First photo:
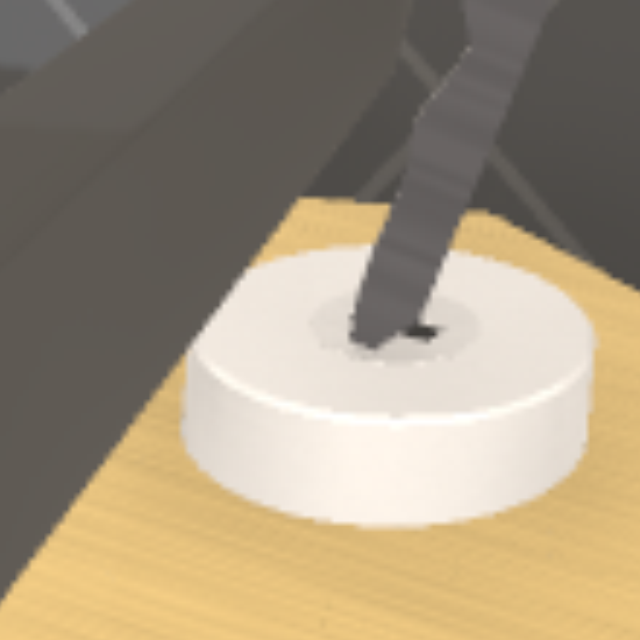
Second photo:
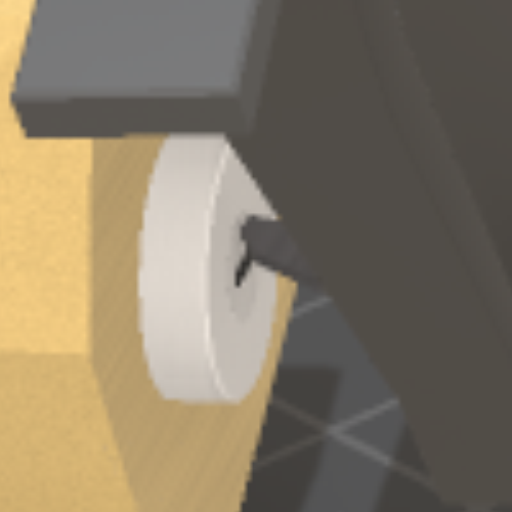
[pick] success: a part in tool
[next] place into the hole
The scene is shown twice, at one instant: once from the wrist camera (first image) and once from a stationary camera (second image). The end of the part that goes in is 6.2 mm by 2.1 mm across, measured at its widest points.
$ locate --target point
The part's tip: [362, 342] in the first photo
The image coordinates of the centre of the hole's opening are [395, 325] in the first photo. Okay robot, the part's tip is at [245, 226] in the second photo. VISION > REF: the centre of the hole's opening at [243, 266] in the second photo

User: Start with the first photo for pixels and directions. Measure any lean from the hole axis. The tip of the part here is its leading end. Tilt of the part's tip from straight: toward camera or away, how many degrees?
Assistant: Toward, 10.7°
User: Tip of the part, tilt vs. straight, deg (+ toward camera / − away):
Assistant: 10.7°
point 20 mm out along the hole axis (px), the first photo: [420, 52]
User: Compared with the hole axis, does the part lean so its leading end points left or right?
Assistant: left
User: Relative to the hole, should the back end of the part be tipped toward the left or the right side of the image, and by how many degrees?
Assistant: Toward the left side, 18.3 degrees
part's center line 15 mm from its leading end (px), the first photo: [447, 136]
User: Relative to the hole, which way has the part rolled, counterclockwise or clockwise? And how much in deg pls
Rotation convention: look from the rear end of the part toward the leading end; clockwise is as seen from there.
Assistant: Hard to tell from this view: probably between 15.0 degrees counterclockwise and 46.0 degrees counterclockwise. A closer look or another angle would help.
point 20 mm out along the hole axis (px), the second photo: [428, 274]
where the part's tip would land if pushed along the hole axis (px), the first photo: [361, 351]
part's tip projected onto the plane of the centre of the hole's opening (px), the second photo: [239, 225]
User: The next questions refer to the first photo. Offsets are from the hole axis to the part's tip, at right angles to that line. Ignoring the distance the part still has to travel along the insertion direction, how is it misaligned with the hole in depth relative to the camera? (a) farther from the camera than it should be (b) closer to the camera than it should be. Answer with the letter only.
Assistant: b
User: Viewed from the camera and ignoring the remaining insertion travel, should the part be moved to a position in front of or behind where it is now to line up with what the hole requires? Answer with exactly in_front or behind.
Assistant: behind
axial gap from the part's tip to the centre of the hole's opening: 1 mm
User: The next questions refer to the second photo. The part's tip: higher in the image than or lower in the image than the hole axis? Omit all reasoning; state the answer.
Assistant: higher
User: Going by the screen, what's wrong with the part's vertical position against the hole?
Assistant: It's high
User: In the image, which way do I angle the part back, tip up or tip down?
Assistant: Tip down
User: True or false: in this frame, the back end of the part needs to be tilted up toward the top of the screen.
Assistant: True
